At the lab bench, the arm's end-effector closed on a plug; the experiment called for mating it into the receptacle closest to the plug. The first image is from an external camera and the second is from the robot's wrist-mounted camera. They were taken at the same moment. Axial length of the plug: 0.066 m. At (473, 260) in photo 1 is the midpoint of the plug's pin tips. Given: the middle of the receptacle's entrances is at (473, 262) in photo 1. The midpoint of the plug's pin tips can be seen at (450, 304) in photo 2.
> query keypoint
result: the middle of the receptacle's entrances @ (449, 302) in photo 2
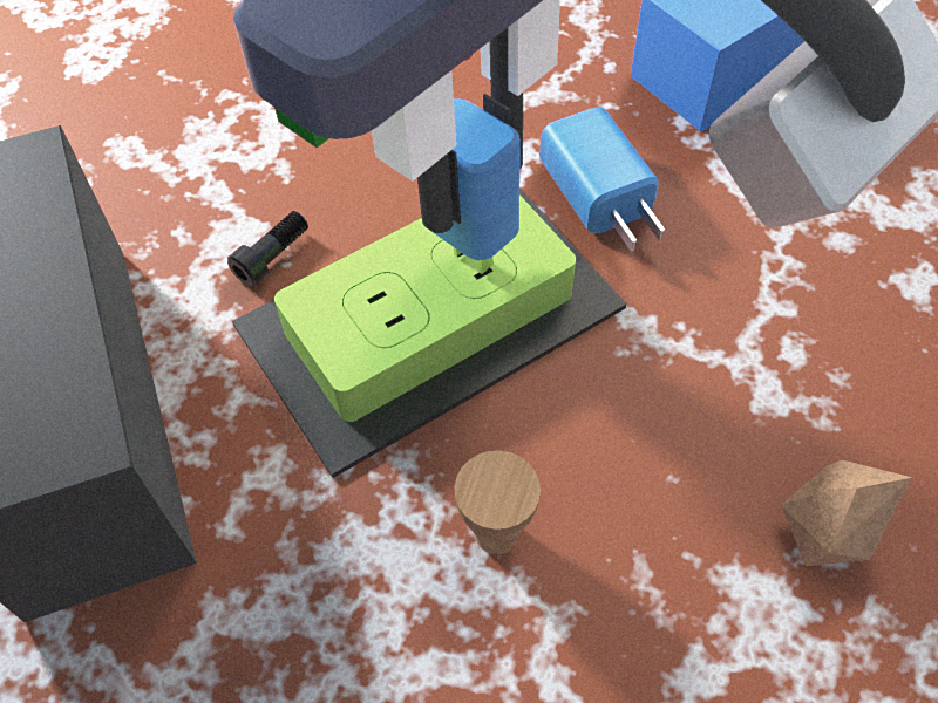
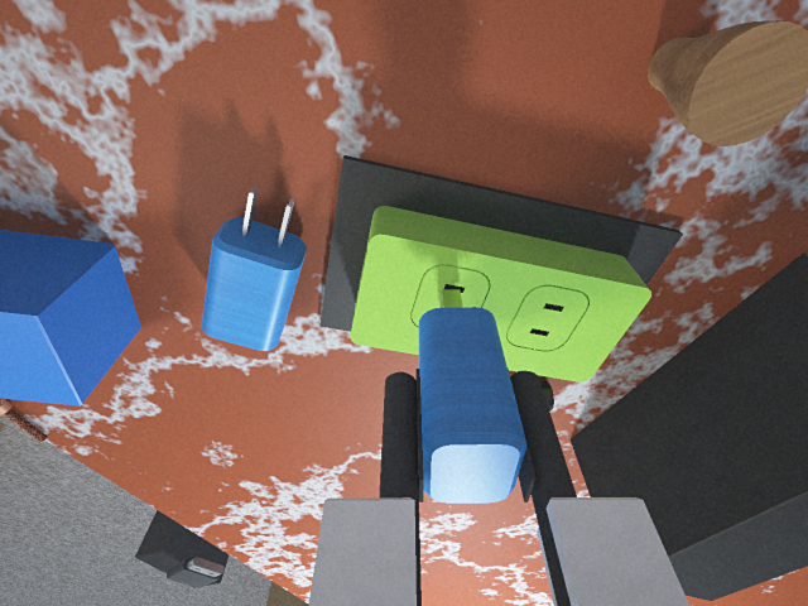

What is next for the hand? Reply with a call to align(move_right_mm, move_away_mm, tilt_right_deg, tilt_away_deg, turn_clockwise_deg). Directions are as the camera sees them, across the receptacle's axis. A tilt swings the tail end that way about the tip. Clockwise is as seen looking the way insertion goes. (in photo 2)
align(-0.2, 0.0, 0, -2, 14)
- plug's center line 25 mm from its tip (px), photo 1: (471, 215)
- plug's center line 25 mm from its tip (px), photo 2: (456, 354)
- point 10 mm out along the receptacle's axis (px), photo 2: (451, 319)
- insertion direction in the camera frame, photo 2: [0.02, -0.61, 0.79]
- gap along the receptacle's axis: 1.5 mm
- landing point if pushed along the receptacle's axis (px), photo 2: (449, 302)
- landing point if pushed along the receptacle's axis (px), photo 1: (473, 262)
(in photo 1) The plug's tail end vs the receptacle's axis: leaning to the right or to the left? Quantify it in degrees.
1° left
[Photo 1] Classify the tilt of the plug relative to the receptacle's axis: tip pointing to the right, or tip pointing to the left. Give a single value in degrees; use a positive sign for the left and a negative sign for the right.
-1
